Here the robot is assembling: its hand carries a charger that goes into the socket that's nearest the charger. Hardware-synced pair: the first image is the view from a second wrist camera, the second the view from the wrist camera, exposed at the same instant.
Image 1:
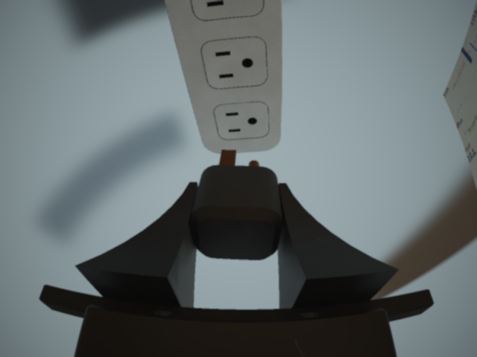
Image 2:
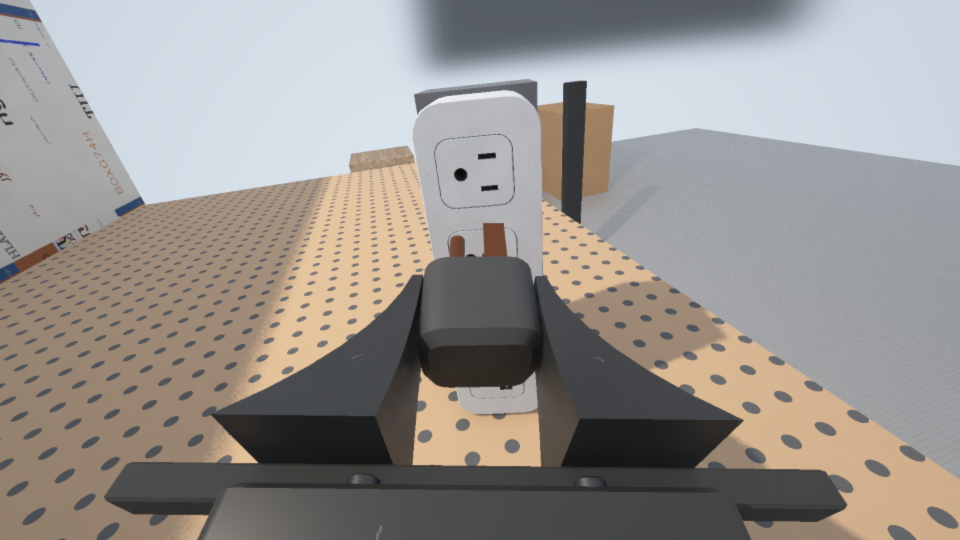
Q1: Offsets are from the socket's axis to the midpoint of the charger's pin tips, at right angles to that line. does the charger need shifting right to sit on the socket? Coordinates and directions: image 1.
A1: yes
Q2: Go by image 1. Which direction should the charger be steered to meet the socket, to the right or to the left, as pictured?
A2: It should be steered to the right.
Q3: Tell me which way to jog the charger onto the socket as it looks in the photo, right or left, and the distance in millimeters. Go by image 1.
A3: Right, 1.3 millimeters
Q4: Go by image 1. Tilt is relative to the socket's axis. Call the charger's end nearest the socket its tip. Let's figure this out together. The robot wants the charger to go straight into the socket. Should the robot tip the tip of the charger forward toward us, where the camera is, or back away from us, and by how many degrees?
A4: Forward toward us, 17 degrees.
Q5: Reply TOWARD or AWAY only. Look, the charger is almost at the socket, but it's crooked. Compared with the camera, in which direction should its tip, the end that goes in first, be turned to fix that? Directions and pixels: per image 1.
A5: TOWARD
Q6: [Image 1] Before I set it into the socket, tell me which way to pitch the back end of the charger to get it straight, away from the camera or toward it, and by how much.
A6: Away from the camera by 17°
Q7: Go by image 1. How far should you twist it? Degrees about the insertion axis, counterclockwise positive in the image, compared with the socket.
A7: +6
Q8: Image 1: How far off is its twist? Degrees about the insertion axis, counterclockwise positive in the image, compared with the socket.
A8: -6
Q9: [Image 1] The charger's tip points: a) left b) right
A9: b
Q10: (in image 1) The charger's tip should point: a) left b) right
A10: a
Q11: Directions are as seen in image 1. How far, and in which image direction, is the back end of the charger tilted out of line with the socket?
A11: 2° to the left
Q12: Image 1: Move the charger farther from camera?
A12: Yes
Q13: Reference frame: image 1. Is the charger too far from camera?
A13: No
